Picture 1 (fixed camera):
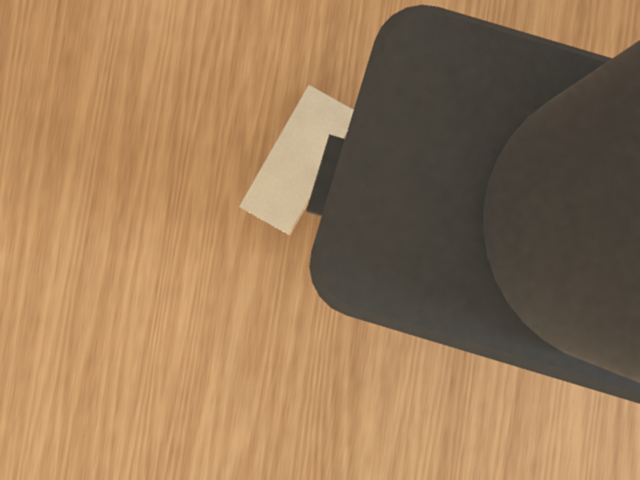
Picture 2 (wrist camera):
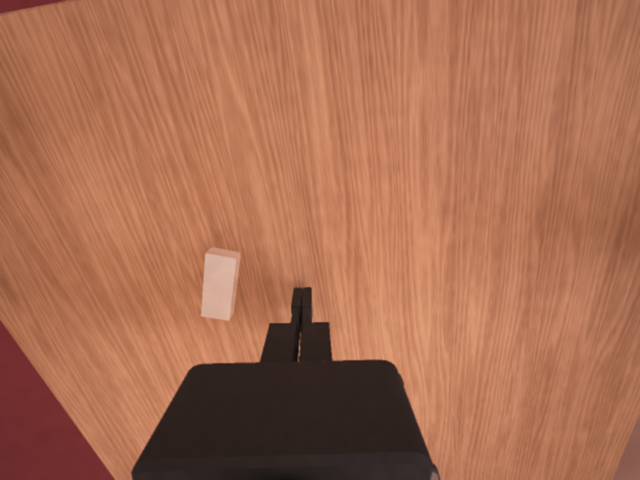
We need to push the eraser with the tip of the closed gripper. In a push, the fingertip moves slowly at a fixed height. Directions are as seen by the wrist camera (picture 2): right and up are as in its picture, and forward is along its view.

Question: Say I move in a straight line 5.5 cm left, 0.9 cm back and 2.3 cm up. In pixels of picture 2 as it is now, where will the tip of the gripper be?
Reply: (222, 270)

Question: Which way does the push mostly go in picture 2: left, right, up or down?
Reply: left

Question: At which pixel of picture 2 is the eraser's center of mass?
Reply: (220, 284)

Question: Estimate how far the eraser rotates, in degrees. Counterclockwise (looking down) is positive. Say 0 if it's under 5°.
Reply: 20
